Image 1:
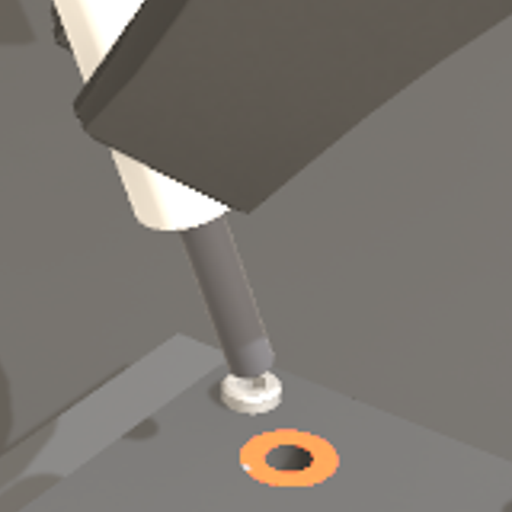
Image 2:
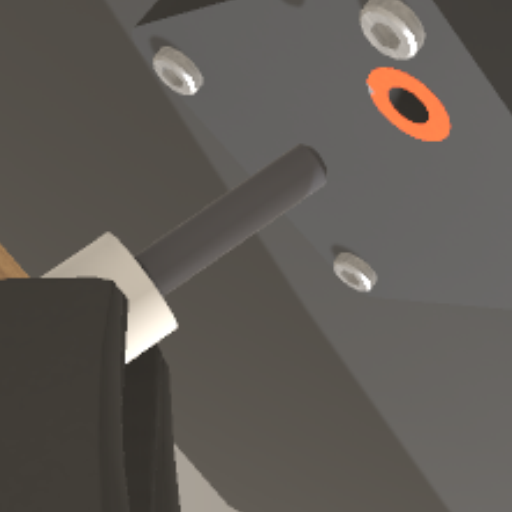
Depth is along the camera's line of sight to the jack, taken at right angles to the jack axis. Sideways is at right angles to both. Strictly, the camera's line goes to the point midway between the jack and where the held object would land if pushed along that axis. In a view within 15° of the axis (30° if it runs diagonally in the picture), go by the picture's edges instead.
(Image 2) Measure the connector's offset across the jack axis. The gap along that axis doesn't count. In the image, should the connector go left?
No

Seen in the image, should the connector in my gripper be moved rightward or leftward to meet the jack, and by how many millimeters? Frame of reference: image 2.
Rightward, 3.3 mm

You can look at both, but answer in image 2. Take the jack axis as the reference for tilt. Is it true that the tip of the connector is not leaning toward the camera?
No

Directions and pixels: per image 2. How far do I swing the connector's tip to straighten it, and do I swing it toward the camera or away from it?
7°, away from the camera

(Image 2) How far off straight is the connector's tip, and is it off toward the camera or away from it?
7°, toward the camera

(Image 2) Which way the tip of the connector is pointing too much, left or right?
It points too much to the right.
